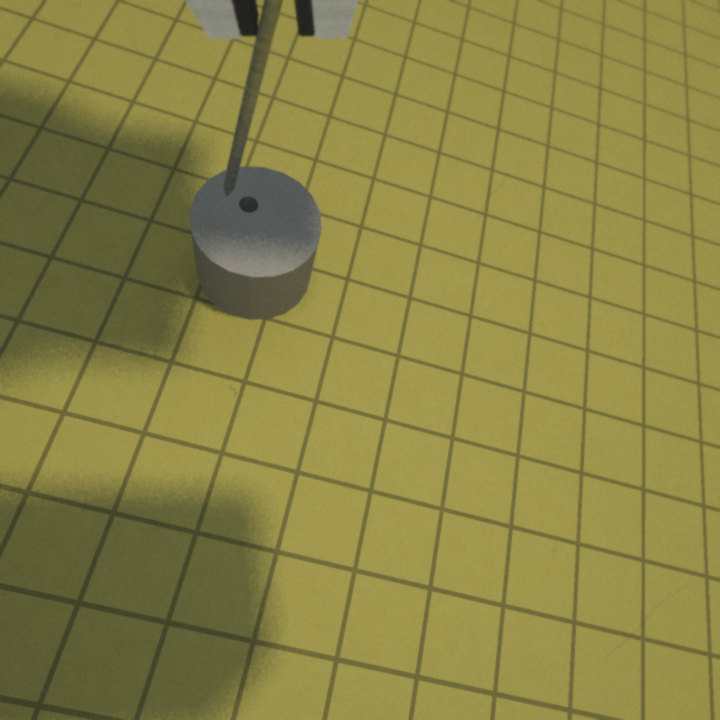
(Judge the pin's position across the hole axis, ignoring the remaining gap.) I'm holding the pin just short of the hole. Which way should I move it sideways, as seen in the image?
Right.
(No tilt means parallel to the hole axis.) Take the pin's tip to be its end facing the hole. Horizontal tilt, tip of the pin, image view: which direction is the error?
Left
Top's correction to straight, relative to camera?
3° away from the camera.
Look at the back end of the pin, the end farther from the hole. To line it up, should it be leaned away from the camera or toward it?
Away
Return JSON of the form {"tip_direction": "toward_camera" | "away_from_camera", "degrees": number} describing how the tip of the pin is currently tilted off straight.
{"tip_direction": "away_from_camera", "degrees": 3}
